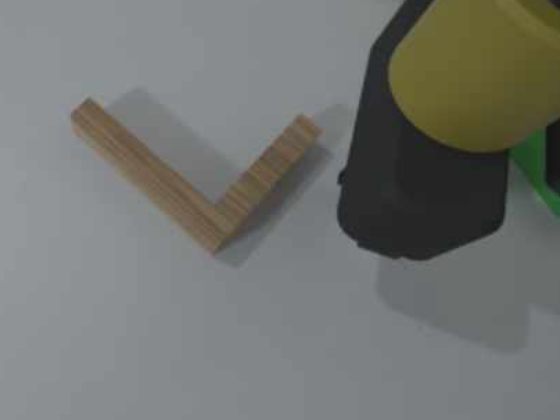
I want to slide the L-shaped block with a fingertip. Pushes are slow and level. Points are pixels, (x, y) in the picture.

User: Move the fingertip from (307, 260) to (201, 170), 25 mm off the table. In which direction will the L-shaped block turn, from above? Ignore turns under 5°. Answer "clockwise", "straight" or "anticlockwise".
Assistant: straight
